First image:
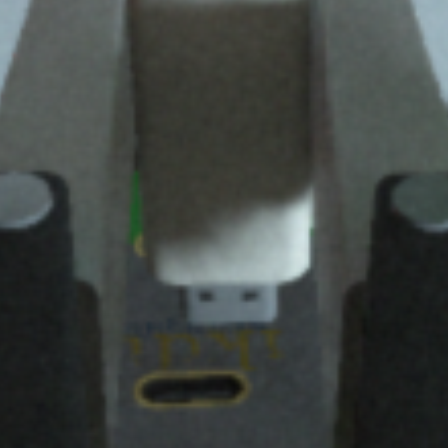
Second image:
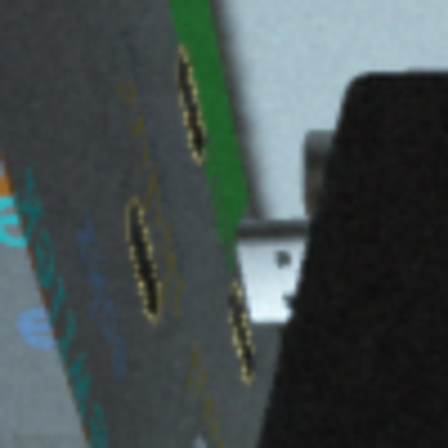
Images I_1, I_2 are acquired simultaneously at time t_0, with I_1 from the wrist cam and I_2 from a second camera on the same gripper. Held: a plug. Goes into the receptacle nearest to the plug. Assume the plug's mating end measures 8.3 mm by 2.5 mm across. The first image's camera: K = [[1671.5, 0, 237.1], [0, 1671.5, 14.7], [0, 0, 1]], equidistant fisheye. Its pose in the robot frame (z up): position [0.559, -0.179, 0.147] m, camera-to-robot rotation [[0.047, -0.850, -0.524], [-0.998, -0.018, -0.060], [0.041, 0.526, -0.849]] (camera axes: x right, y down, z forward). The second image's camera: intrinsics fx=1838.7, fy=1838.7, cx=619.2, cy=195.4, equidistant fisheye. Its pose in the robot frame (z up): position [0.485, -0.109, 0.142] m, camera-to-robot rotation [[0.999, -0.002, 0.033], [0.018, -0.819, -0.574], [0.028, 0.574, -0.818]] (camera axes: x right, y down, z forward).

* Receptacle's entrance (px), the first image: [191, 389]
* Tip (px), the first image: [229, 314]
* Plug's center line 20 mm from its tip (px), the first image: [223, 127]
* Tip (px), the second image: [244, 272]
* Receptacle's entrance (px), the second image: [144, 260]
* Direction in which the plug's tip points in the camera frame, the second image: [-1.00, 0.05, 0.01]
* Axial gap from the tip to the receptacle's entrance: 6 mm
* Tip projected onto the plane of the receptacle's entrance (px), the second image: [161, 277]
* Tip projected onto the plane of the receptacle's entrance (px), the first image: [231, 366]

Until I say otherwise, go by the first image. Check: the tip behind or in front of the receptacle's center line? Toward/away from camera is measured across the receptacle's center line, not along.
Behind

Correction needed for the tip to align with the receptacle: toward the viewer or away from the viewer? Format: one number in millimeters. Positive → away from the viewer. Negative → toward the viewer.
-3

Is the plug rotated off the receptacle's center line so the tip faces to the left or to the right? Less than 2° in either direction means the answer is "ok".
ok

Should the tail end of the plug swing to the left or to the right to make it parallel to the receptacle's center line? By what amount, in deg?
Left, 1°

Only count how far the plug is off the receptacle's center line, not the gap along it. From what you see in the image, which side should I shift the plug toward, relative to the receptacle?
The left

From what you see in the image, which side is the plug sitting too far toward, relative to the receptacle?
The right

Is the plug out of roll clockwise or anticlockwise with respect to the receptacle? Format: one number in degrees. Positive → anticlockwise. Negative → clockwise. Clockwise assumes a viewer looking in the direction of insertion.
-2

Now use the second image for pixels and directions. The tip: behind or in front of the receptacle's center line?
Behind

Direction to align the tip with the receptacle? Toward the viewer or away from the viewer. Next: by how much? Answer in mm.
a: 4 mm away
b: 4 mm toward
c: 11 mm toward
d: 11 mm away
b
